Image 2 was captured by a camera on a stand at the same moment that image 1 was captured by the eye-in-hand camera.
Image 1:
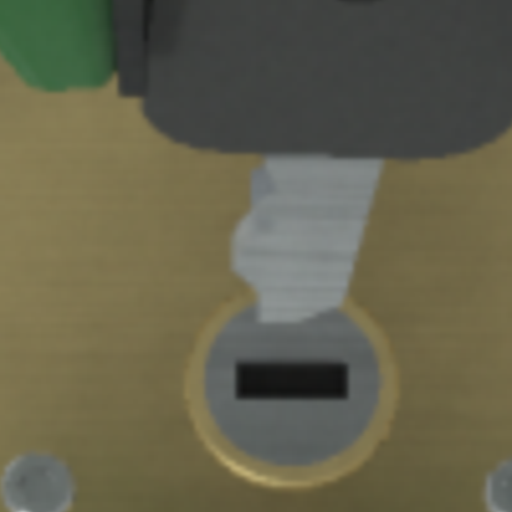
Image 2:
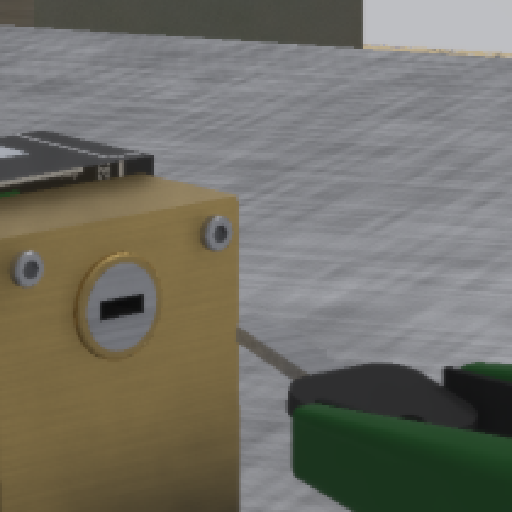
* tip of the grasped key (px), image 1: (276, 305)
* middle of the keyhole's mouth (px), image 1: (292, 380)
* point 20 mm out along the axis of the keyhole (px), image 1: (301, 310)
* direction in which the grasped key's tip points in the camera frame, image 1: [-0.10, 0.42, 0.90]
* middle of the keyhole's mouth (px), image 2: (121, 307)
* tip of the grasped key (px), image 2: (248, 321)
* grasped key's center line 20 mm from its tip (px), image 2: (322, 372)
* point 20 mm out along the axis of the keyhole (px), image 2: (201, 328)
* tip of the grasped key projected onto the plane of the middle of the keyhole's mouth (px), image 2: (131, 291)
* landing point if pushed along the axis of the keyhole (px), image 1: (266, 408)

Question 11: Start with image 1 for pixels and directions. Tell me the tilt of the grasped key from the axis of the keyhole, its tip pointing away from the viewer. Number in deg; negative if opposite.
-13

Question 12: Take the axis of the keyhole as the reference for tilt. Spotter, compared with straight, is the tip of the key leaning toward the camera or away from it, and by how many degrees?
Toward the camera, 13°

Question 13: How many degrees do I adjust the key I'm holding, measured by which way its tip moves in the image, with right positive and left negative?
4°

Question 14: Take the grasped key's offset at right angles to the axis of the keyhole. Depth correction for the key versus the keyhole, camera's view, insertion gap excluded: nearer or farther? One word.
farther

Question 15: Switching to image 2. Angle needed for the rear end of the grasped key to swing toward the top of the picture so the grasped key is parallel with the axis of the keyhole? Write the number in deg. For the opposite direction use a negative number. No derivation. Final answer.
13
